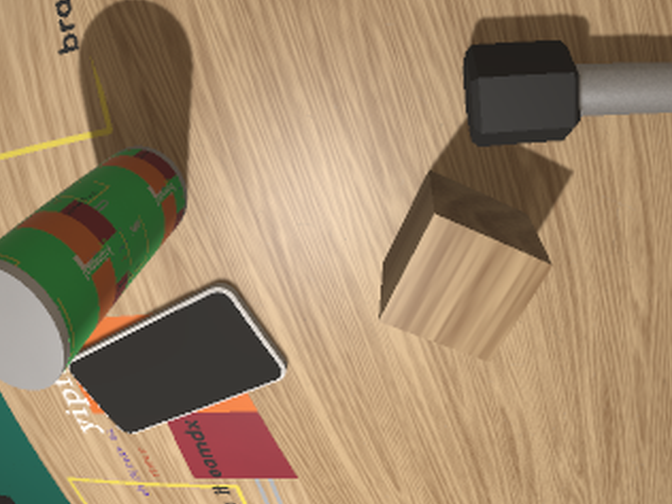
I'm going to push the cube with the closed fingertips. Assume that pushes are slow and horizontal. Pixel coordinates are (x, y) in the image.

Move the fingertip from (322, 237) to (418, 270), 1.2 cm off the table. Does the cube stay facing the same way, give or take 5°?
No
